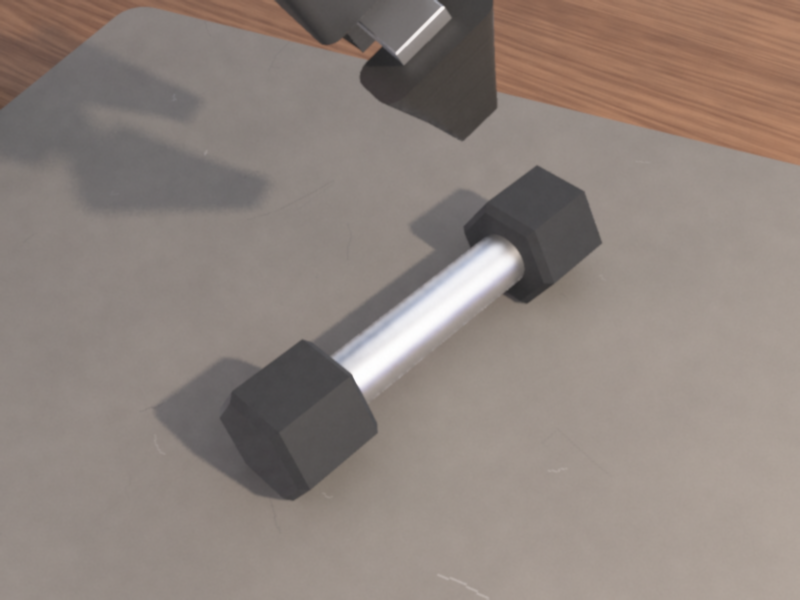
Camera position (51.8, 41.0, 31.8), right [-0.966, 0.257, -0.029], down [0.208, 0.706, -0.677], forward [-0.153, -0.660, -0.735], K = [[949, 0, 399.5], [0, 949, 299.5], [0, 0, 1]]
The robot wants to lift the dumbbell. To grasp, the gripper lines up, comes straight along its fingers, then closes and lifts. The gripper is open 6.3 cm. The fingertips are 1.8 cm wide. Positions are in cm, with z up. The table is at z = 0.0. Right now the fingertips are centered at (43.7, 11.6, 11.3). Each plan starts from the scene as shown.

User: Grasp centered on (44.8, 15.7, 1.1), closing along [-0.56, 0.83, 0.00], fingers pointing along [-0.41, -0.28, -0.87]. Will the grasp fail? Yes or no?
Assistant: No

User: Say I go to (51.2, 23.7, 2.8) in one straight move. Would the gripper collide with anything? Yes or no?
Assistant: Yes

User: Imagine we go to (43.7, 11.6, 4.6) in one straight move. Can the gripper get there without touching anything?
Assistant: Yes
